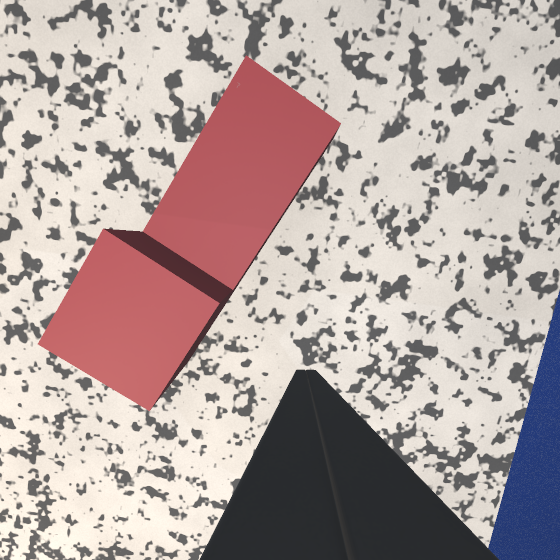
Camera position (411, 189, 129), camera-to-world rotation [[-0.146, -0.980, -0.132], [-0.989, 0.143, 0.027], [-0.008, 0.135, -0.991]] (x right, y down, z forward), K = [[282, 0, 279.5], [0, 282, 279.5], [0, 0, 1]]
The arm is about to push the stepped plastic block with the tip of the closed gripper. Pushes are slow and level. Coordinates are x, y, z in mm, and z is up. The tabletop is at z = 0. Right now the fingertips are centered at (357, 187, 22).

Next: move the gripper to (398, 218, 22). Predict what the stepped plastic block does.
It slides along with almost no turn.

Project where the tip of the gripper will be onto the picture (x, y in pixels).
(211, 286)

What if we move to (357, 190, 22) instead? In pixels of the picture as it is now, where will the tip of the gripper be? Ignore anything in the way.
(299, 375)
